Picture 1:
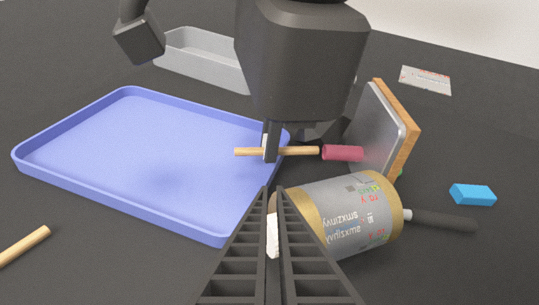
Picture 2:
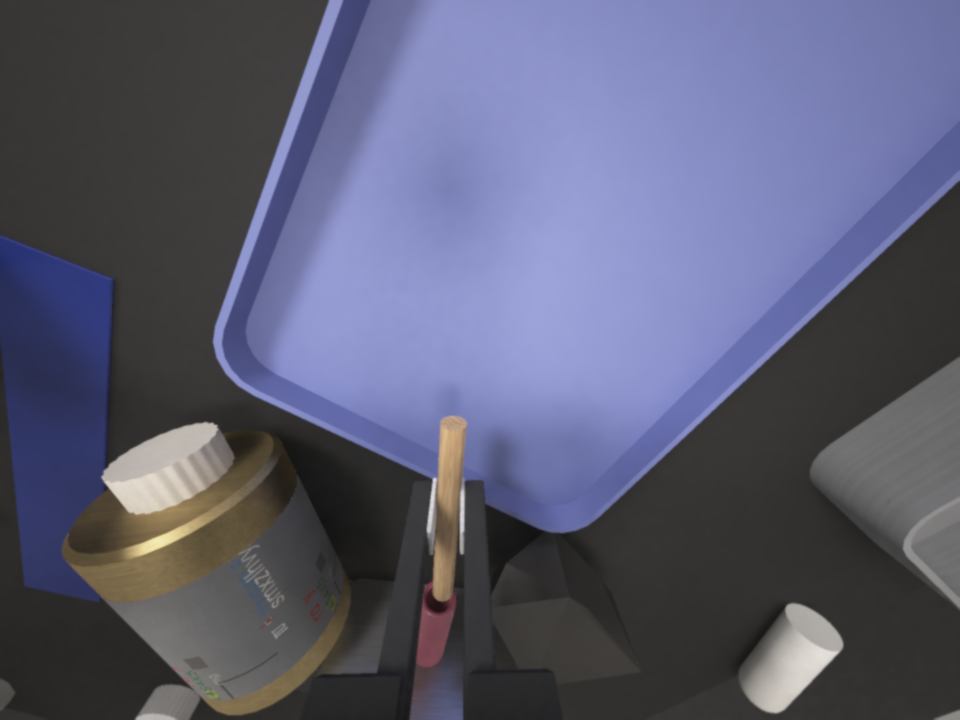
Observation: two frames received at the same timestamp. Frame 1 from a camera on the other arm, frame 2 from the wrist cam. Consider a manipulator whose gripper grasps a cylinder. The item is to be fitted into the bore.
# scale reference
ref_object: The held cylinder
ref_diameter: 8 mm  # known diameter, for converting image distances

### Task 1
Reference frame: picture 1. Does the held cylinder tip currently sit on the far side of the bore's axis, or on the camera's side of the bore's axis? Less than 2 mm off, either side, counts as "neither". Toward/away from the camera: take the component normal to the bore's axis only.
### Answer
neither
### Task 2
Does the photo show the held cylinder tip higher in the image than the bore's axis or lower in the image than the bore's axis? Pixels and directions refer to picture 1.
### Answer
higher
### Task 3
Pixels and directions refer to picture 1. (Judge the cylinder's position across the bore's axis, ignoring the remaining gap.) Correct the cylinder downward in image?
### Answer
Yes
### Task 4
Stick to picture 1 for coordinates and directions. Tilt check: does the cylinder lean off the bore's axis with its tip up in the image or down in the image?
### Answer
up
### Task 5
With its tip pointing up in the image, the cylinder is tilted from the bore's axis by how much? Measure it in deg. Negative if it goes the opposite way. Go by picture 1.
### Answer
4
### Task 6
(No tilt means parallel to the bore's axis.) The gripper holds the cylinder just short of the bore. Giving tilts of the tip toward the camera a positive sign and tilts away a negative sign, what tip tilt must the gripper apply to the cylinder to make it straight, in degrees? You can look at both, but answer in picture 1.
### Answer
+5°
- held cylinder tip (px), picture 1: (317, 150)
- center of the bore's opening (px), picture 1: (324, 152)
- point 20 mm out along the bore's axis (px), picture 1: (303, 150)
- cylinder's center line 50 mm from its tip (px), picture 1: (265, 151)
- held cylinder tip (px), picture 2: (442, 590)
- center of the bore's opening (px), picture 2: (439, 597)
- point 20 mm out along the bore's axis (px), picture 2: (446, 564)
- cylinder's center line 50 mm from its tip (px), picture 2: (449, 494)
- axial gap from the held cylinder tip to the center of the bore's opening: 6 mm
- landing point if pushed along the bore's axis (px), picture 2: (440, 600)
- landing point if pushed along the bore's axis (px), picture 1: (324, 150)
